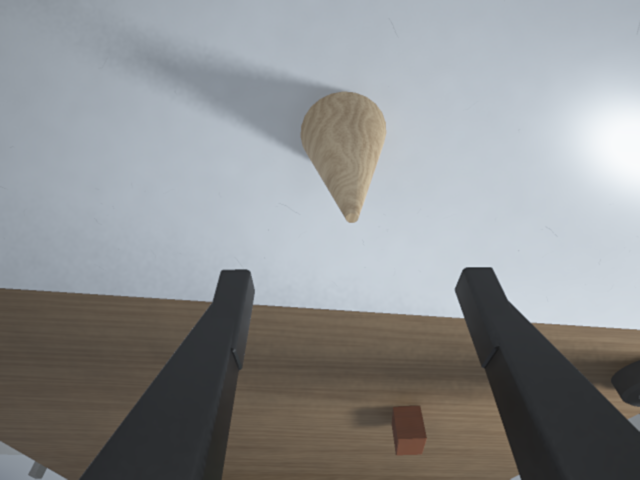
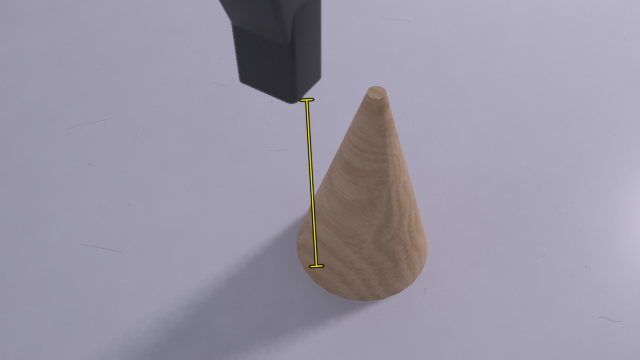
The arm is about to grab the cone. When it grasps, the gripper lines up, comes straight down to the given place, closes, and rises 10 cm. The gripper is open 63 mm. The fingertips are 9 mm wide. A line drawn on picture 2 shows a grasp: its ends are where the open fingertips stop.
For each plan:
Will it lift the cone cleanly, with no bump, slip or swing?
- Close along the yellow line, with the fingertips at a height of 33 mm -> No.
